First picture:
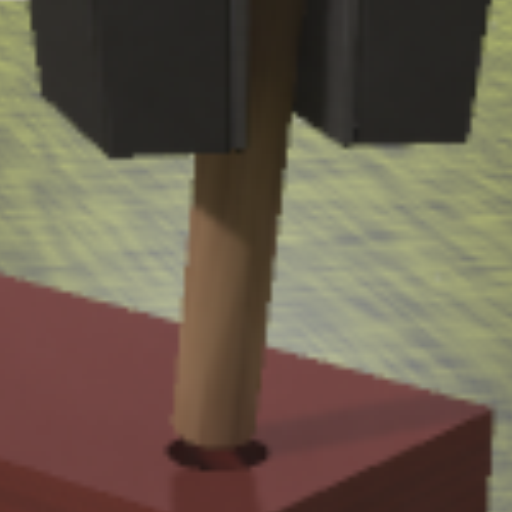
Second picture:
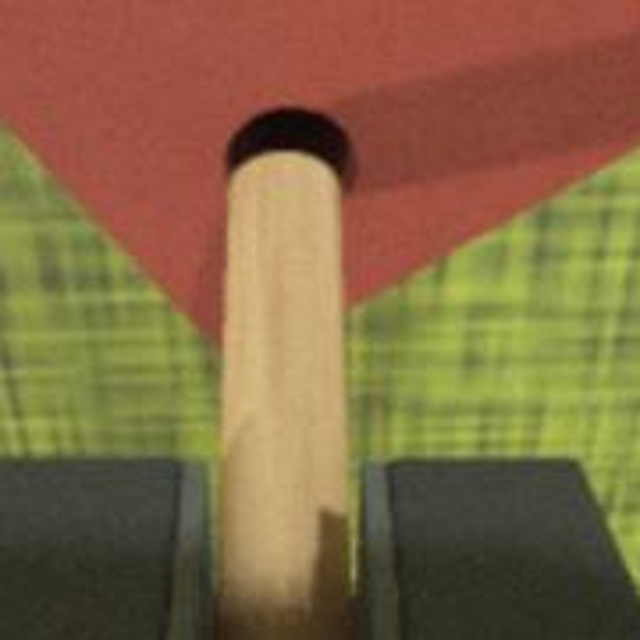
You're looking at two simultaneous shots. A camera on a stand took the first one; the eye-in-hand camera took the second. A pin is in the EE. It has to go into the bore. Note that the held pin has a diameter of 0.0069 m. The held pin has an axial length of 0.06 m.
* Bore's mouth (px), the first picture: (217, 452)
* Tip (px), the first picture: (213, 430)
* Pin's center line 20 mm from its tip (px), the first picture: (234, 216)
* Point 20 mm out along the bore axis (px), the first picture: (219, 213)
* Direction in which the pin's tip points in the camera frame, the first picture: [-0.12, 0.73, 0.68]
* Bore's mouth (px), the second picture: (290, 168)
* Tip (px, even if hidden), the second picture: (284, 185)
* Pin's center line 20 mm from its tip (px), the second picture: (284, 458)
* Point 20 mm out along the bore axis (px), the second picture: (291, 365)
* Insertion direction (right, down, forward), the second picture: [0.00, -0.67, 0.74]
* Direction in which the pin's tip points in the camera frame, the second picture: [0.00, -0.84, 0.54]
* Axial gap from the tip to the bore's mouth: 1.9 mm
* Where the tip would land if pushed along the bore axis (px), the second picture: (284, 169)
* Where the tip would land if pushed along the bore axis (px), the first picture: (213, 452)
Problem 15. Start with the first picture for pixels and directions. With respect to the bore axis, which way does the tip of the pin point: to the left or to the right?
Left
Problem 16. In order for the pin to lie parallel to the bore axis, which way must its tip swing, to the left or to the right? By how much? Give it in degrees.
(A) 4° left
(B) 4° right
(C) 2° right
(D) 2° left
B
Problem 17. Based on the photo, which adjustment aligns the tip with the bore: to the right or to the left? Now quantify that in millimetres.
Right, 0.3 mm
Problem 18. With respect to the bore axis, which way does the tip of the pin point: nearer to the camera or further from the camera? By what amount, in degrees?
Further, 15°
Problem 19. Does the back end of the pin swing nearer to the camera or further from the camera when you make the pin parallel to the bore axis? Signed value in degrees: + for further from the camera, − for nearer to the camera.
+15
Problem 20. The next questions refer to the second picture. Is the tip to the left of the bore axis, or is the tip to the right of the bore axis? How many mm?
Left, 0.4 mm
